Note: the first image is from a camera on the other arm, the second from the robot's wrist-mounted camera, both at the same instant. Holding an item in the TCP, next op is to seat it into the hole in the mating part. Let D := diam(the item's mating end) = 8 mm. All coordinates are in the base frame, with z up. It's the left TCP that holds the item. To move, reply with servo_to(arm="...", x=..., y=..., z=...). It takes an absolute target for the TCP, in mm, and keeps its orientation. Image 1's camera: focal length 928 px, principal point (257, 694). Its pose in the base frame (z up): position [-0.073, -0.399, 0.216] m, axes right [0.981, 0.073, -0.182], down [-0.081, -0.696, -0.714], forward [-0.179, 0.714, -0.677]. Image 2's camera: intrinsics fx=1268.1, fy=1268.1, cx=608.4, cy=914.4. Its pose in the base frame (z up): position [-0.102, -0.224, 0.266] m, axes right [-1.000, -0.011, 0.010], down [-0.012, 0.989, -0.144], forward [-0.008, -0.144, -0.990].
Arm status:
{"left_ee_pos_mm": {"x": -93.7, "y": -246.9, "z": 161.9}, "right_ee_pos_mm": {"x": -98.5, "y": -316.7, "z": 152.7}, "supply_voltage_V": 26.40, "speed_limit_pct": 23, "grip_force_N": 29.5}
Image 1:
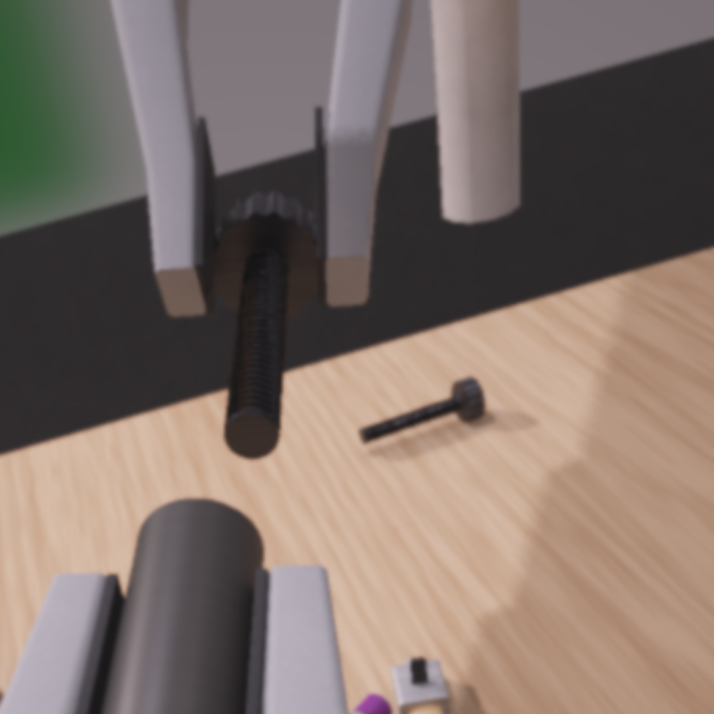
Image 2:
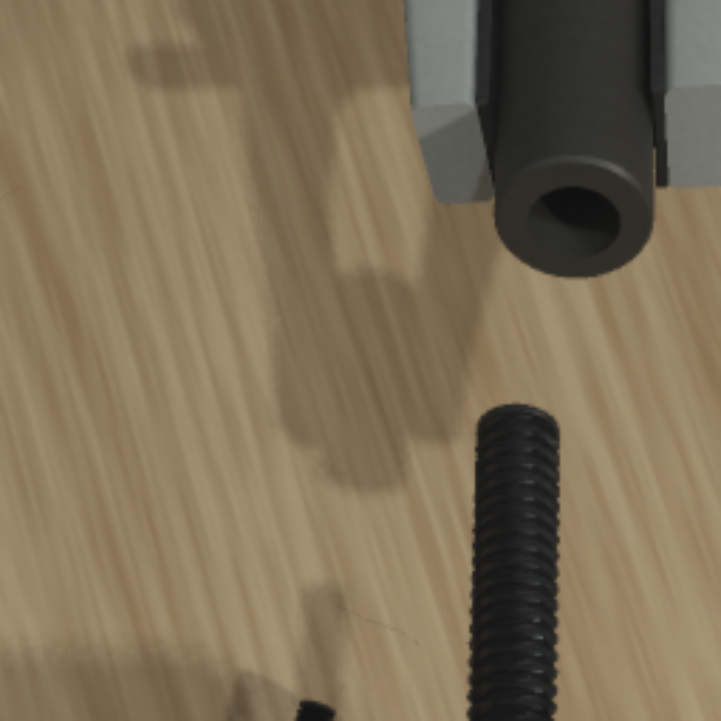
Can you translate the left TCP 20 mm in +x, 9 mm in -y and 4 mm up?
servo_to(arm="left", x=-73.7, y=-255.9, z=165.9)
